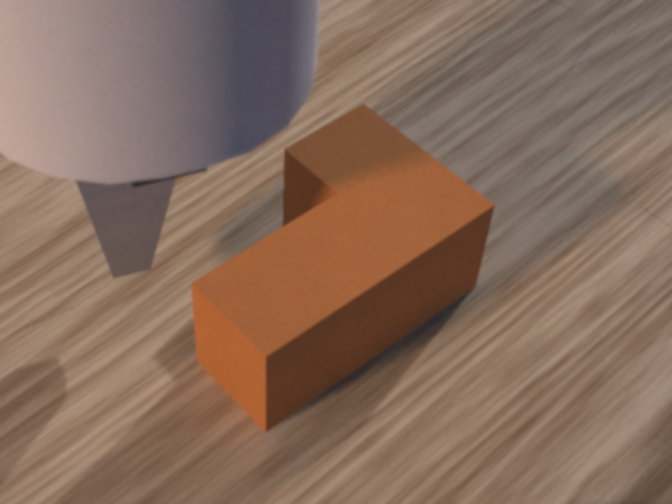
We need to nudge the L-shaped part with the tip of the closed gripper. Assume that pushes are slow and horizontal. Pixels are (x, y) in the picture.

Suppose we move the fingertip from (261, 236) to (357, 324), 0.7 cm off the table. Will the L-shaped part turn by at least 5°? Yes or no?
Yes
